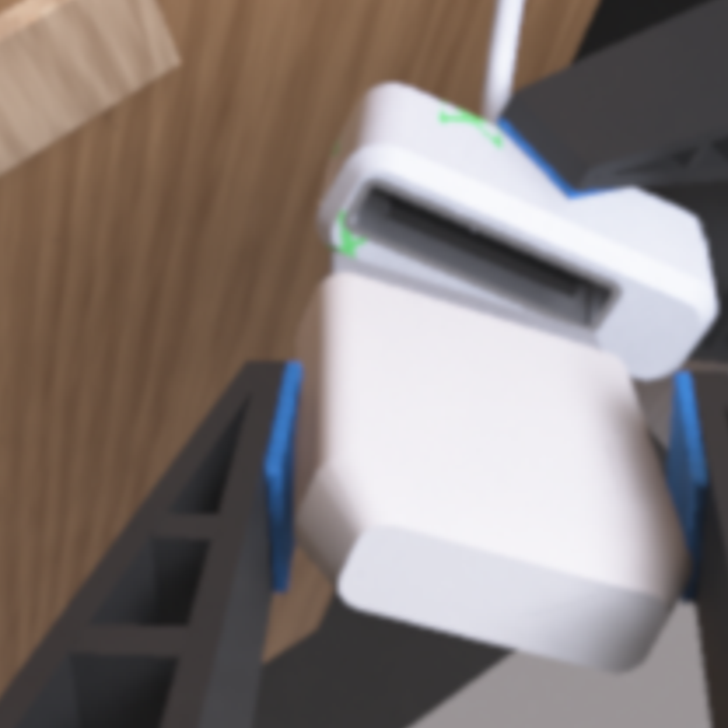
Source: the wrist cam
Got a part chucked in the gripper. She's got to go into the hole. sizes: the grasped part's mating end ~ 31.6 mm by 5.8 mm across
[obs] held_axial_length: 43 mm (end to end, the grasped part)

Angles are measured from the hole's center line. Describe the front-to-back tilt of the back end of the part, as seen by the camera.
Leaning toward the camera
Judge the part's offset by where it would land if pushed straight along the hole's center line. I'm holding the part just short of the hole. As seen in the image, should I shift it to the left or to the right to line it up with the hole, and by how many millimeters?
To the right, 2.6 mm
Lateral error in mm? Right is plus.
-2.6 mm
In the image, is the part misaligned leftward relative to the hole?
Yes
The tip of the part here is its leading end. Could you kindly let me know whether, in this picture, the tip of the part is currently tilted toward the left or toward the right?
The tip is tilted toward the left.
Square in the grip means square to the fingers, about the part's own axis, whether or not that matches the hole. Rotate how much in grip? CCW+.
+21.9°
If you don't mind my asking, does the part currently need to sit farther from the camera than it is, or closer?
farther
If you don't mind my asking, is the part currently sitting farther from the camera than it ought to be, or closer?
closer
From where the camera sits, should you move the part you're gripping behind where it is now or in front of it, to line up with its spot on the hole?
Behind
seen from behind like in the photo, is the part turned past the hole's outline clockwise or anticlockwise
anticlockwise
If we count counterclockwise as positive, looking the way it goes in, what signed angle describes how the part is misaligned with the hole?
3.7°
